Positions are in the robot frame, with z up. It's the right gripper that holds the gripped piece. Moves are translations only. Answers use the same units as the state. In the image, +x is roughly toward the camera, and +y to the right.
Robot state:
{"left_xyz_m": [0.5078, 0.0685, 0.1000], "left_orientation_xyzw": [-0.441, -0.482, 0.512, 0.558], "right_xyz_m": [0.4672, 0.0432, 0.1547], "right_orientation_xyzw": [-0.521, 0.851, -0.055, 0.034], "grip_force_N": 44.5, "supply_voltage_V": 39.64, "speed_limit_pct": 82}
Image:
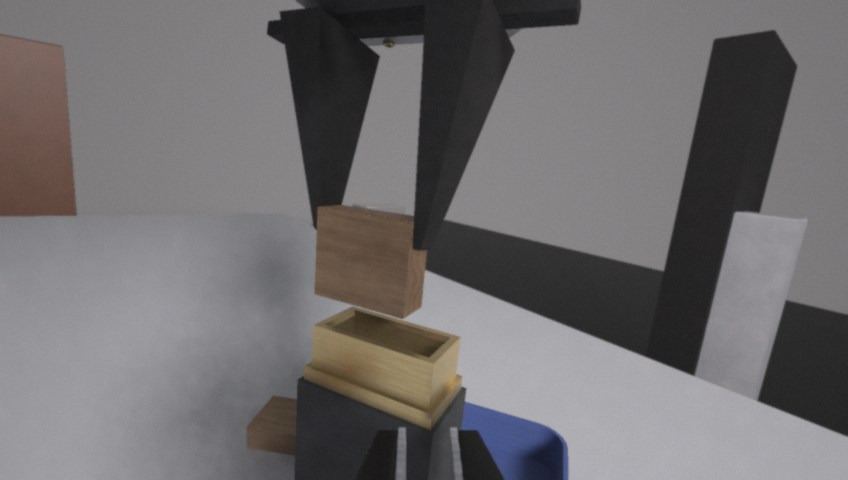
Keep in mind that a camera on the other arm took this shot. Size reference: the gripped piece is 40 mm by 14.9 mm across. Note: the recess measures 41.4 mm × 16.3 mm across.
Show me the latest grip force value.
44.5 N

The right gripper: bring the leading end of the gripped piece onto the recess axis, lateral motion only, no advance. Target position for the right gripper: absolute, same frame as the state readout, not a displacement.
[0.4725, 0.0521, 0.1547]
